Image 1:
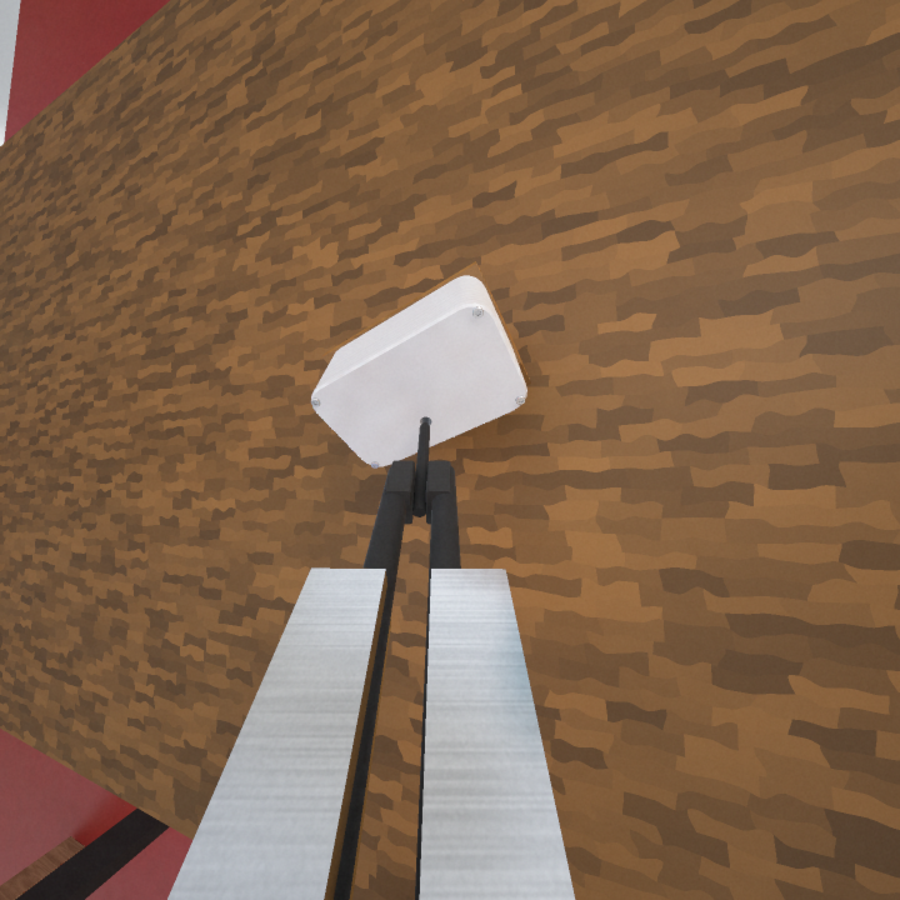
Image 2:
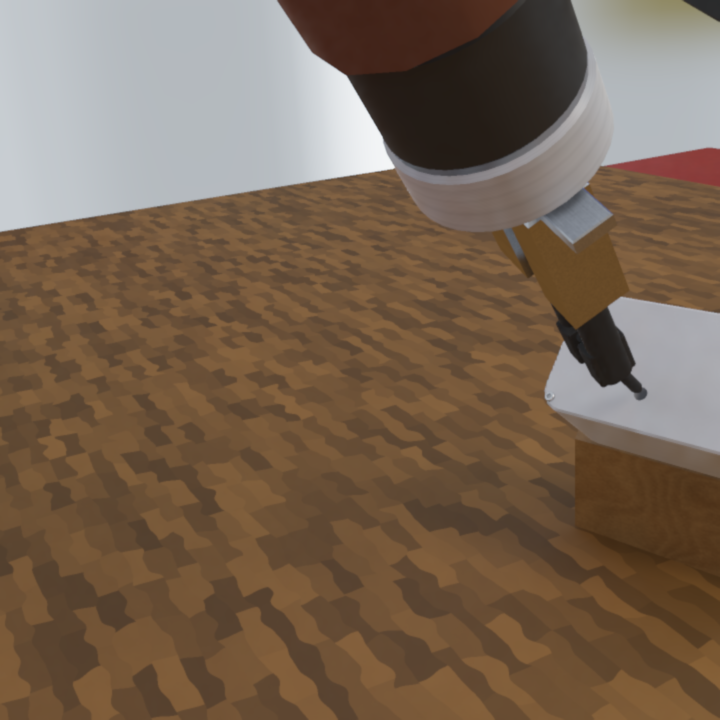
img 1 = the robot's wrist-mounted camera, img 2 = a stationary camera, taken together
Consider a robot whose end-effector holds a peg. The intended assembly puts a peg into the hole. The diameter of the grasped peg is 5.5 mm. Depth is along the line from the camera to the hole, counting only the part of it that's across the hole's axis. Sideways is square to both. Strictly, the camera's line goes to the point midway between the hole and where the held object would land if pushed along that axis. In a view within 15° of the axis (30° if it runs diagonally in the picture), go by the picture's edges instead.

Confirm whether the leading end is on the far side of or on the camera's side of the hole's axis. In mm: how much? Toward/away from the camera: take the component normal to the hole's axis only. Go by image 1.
Camera's side, 0.7 mm
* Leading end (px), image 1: (425, 423)
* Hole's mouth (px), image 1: (425, 421)
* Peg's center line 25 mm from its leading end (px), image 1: (423, 455)
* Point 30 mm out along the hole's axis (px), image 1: (423, 459)
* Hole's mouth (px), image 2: (640, 393)
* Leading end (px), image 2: (638, 389)
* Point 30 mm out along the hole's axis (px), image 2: (613, 367)
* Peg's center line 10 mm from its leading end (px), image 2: (630, 381)
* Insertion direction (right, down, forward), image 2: [0.58, 0.39, 0.72]
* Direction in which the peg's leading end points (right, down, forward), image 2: [0.58, 0.39, 0.72]
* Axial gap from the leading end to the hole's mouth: 2.9 mm
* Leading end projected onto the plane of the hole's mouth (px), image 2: (641, 392)
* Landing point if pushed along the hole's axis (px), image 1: (425, 420)
